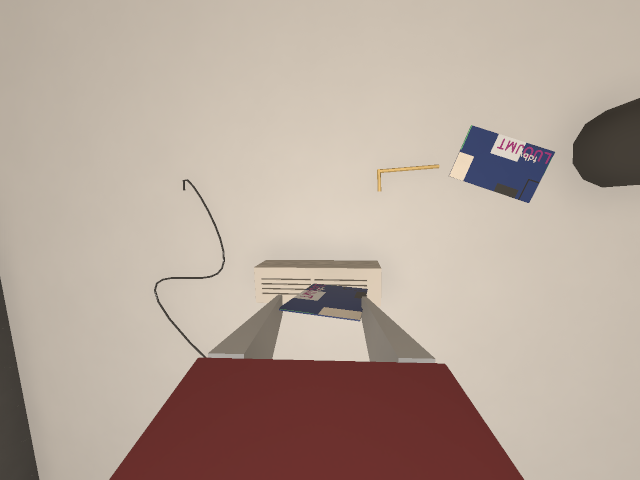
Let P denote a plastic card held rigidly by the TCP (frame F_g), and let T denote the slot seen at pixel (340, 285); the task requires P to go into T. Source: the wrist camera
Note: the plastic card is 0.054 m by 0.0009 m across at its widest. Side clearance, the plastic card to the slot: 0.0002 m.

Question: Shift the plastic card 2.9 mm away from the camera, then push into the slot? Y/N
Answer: No. Swing the plastic card's back end 8° right and 6° away from the camera, pivoting on its leading end. Twist it 3° counterclockwise, as seen from its back end. Then make that move, and guide it straight in.
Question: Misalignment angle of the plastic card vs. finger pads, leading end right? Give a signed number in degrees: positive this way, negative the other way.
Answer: 14
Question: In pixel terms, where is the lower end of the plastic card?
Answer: (339, 286)
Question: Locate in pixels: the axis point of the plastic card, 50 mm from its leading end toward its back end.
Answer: (329, 299)
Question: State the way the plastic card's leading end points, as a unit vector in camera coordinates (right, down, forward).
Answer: [0.25, -0.01, 0.97]
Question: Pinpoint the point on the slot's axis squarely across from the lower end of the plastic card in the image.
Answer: (339, 289)
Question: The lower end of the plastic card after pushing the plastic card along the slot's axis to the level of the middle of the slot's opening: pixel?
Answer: (340, 282)
